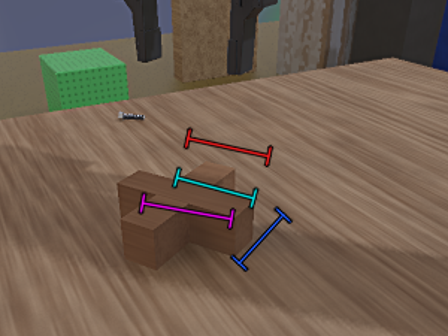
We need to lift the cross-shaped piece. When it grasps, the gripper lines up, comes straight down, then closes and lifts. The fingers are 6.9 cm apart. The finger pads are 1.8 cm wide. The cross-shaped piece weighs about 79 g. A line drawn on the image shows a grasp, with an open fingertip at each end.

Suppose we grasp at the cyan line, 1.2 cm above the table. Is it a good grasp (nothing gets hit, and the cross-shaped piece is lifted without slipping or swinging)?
Yes.
